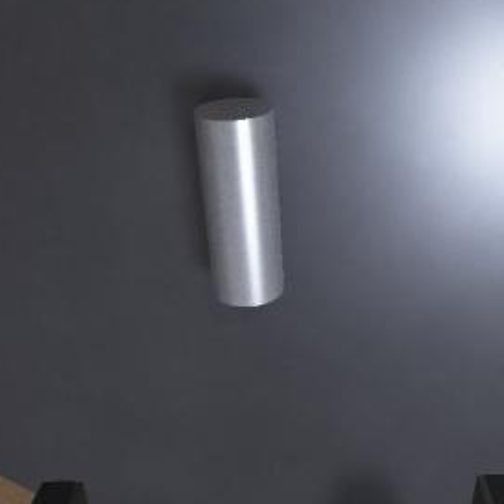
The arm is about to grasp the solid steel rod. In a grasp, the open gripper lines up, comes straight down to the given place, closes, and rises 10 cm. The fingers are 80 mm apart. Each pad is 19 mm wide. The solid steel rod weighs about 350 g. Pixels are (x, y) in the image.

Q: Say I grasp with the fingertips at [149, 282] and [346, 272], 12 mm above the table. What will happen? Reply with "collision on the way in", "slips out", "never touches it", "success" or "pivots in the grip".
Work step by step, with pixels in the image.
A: Way in: clear.
The fingers overlap it by 17 mm from their tips.
Width at the pads: 27 mm
Once gripped, the pads press on it head-on.
Weight: about 350 g
Center of mass: [241, 205], 32 mm horizontally from the middle of where it's gripped
The pads can hold that.
Answer: success
